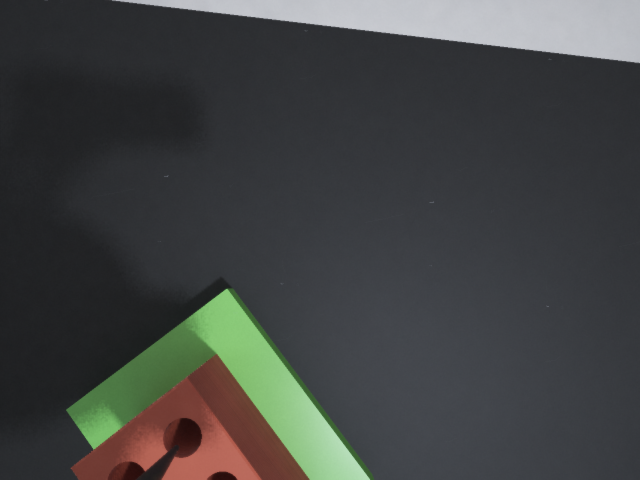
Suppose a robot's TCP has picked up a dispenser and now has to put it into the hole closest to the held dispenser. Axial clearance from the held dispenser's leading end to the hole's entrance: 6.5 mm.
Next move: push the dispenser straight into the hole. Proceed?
Yes. It's lined up and straight, so push it straight in.
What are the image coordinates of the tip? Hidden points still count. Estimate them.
[176, 447]
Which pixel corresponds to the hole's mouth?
[182, 437]
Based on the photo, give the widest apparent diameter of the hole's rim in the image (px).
41 px
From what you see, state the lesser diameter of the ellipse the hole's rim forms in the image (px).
38 px
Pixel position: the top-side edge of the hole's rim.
[183, 417]
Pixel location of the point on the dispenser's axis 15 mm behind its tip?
[160, 467]
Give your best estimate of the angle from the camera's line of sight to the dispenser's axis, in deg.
25°
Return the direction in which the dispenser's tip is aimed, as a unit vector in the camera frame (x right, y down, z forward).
[-0.04, 0.12, 0.99]
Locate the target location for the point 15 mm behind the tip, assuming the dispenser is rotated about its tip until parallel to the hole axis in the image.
[161, 467]
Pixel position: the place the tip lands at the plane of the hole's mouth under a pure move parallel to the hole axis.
[182, 440]
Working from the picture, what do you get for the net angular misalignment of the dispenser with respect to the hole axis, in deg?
1°
